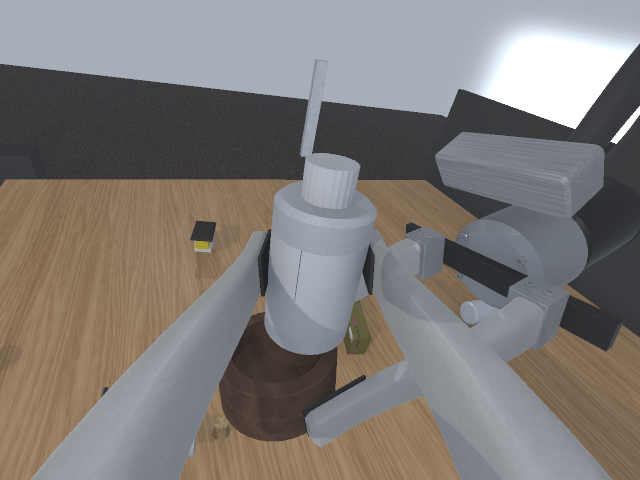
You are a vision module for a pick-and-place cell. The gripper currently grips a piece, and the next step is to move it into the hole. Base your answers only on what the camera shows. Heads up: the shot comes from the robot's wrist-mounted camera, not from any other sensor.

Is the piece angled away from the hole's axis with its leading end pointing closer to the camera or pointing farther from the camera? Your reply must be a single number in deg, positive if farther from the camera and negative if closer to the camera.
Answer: 6.7

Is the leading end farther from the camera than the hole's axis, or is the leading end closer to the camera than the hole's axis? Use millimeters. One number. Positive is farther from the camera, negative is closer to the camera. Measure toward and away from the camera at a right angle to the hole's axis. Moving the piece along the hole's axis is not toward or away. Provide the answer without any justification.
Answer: 7.3

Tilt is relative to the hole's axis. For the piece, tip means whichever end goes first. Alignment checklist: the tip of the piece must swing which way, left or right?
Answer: right

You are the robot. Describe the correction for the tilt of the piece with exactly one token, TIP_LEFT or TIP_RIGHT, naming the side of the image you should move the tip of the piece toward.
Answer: TIP_RIGHT

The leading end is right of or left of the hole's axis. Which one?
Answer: Right

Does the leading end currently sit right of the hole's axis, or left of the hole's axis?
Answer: Right
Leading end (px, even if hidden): (305, 324)
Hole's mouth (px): (277, 345)
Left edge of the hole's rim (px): (231, 348)
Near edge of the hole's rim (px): (276, 382)
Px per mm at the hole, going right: 2.6
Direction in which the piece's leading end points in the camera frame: [-0.15, 0.85, 0.50]
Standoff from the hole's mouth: 3.9 mm
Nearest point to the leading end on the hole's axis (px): (277, 337)
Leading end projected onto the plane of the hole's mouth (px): (305, 332)
